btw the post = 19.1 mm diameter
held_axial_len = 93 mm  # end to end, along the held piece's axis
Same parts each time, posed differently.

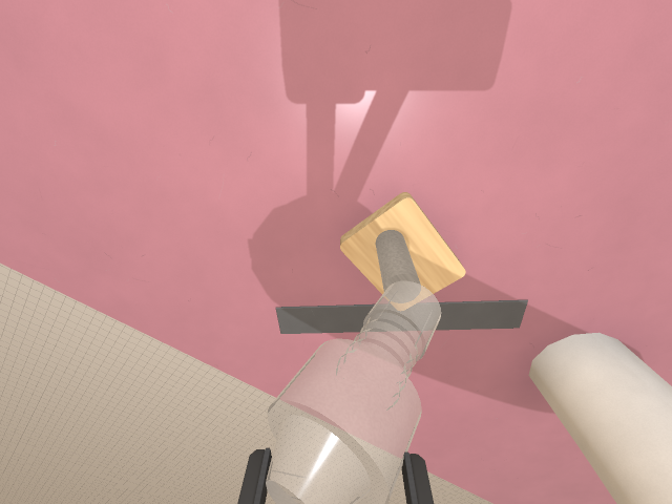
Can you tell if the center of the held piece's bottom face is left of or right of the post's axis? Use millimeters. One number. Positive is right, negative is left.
2.0

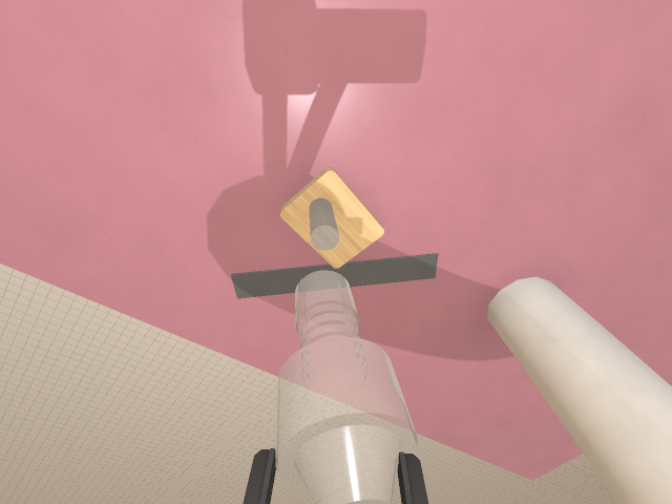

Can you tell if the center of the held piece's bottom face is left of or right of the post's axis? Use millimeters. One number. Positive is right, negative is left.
-5.0

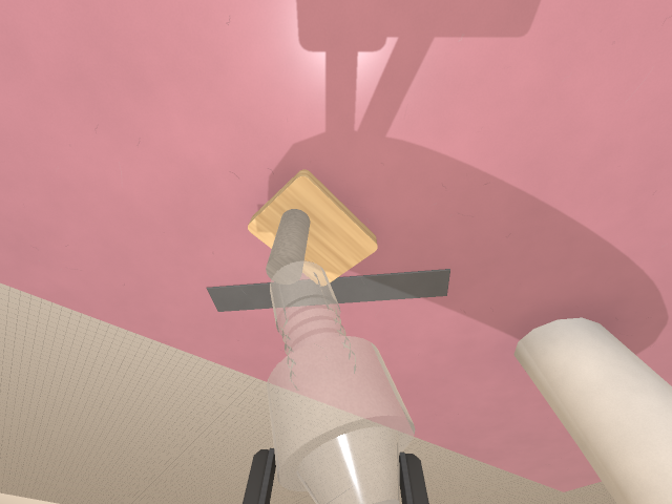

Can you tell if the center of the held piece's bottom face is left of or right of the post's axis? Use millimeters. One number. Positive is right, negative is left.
8.6

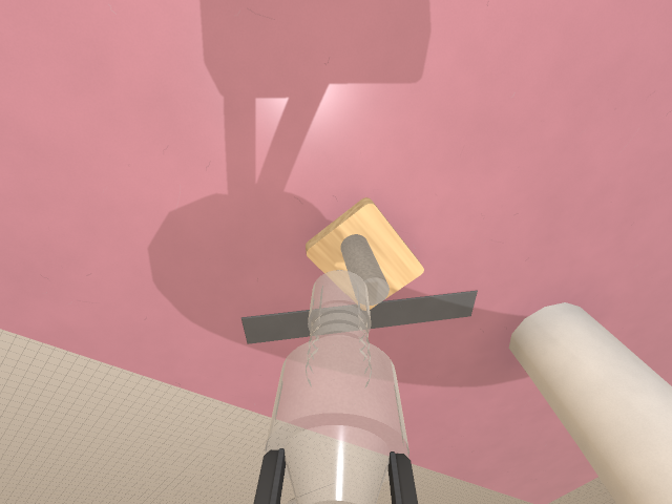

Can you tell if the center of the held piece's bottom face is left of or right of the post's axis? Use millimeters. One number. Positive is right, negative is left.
-16.3

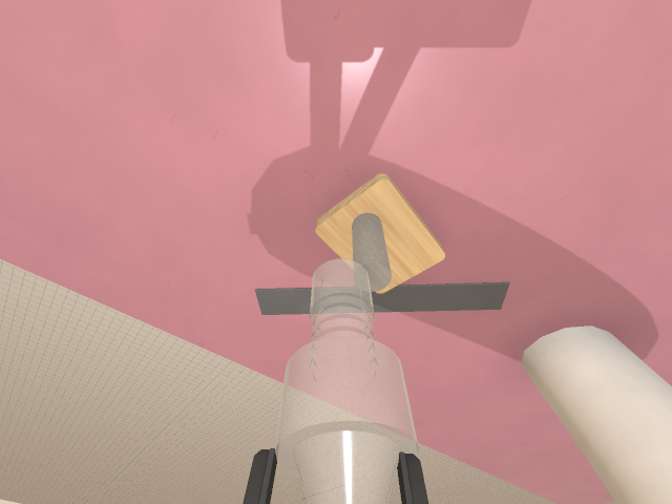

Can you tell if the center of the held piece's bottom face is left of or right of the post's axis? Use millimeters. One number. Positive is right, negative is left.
-16.0

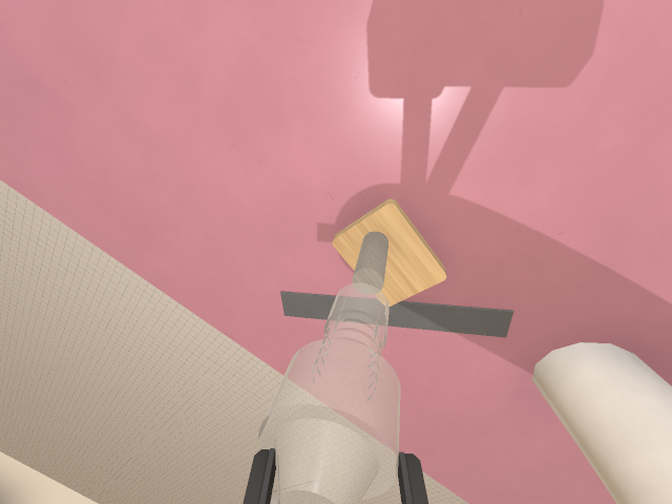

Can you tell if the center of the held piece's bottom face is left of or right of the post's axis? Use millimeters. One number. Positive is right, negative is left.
-0.7

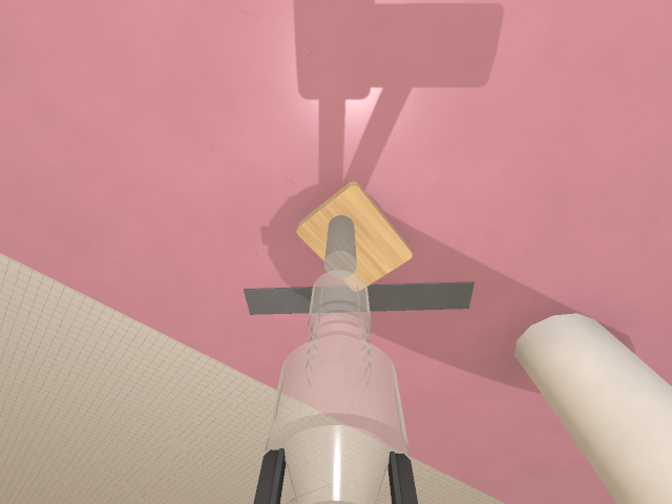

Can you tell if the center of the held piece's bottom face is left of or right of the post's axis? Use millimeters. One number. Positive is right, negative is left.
0.0

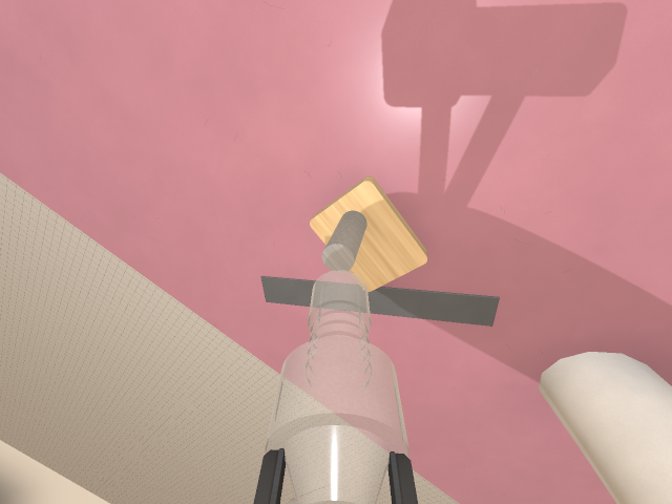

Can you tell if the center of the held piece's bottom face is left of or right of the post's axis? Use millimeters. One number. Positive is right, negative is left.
7.8
